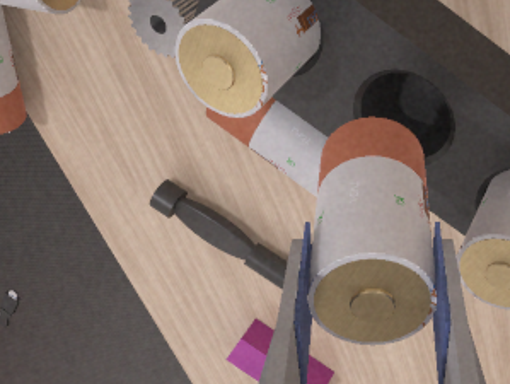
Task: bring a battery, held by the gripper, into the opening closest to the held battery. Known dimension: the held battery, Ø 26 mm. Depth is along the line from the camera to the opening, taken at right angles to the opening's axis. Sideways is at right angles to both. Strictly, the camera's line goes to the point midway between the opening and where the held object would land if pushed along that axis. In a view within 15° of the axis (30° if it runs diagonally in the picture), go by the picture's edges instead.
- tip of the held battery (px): [372, 162]
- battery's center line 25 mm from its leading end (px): [372, 224]
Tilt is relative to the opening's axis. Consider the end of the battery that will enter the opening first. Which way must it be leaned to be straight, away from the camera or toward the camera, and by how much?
Toward the camera, 12°
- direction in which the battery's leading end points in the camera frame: [0.00, -0.68, 0.73]
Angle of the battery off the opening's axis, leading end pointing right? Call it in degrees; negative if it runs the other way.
-19
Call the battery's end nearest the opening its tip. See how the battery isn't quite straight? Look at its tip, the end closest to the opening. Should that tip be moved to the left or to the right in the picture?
Right
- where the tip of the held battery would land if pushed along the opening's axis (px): [407, 111]
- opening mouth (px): [402, 120]
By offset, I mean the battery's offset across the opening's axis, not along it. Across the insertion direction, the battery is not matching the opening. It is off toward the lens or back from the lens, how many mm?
Toward the lens, 3 mm.
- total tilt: 22°
